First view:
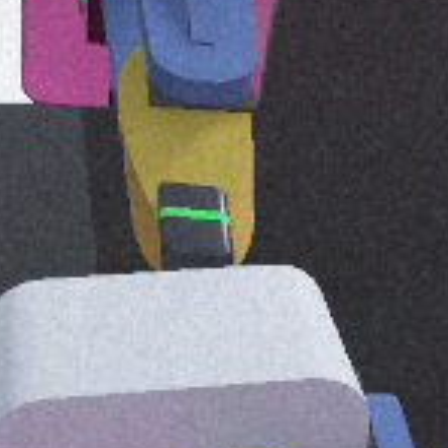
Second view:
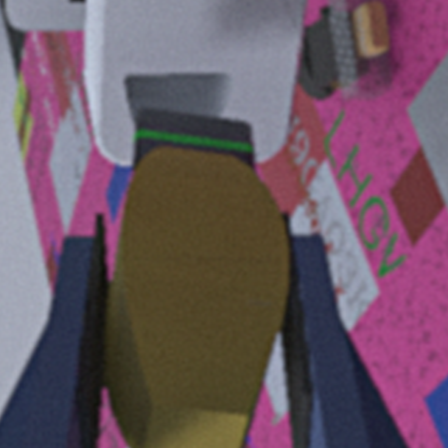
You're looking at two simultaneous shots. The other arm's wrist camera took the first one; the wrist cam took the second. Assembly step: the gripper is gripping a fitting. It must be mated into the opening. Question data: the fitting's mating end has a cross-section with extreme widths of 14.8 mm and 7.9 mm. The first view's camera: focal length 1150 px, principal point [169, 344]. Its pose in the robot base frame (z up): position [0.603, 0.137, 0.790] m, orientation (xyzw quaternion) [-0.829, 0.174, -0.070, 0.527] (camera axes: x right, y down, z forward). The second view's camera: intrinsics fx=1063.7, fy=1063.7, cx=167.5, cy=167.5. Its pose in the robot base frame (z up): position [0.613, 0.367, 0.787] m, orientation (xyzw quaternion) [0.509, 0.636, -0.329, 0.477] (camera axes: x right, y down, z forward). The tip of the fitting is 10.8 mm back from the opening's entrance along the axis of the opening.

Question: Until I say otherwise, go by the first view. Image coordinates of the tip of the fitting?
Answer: [200, 298]
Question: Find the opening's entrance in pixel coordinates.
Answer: [217, 356]
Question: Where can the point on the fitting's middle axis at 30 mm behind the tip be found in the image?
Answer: [187, 141]
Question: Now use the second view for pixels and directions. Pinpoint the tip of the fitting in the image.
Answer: [190, 138]
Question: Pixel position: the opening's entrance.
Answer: [177, 100]
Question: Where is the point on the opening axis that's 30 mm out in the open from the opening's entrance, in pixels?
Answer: [217, 222]
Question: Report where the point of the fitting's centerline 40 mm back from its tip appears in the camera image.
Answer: [192, 367]
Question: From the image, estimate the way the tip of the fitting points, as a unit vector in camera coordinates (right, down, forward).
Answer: [0.01, -0.57, 0.82]
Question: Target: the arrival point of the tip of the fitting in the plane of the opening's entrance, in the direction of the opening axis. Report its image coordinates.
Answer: [177, 100]
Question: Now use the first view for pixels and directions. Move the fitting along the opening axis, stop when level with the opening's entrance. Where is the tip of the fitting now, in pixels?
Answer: [216, 356]
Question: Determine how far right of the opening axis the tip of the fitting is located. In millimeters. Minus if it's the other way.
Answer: 0
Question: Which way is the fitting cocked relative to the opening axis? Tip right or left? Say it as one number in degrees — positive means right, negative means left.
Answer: -7
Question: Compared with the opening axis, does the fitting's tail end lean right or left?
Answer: Right
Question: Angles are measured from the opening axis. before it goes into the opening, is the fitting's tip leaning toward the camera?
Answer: no
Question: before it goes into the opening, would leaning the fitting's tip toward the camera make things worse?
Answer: no
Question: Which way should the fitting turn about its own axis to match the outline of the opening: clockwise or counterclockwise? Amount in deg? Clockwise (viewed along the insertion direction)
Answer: Counterclockwise, 5 deg
